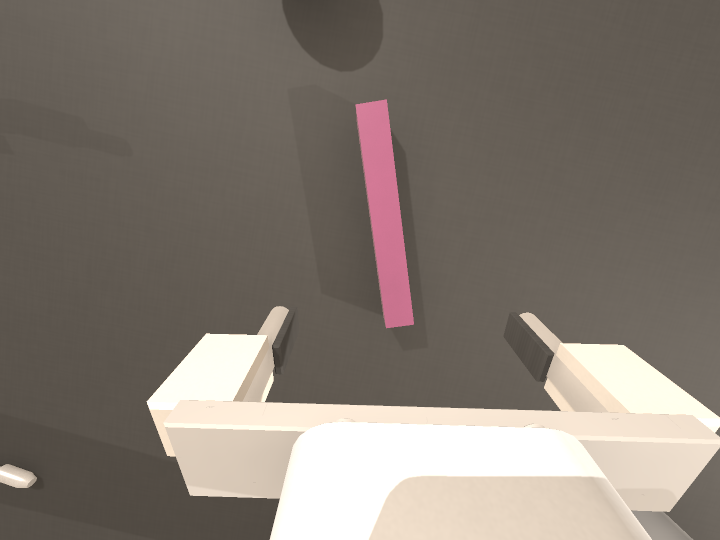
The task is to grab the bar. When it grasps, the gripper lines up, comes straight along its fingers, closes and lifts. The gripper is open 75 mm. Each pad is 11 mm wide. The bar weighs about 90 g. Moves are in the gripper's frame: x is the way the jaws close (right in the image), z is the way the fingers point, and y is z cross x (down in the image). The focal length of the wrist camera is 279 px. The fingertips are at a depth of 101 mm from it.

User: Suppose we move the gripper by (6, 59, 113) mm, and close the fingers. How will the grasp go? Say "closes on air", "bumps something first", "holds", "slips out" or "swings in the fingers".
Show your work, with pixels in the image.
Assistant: Open fingertips: (341, 303) and (432, 305)
Their height above the table: 7 mm
Way in: clear.
The fingers overlap it by 26 mm from their tips.
Width at the pads: 21 mm
Once gripped, the pads press on it about 5° from head-on.
Weight: about 90 g
Center of mass: (384, 221)
The pads can hold that.
Answer: holds

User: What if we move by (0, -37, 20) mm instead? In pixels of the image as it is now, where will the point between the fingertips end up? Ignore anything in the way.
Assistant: (403, 208)

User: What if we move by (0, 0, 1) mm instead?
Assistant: (401, 319)

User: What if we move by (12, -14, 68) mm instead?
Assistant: (411, 234)

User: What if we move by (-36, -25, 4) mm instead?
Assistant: (302, 251)
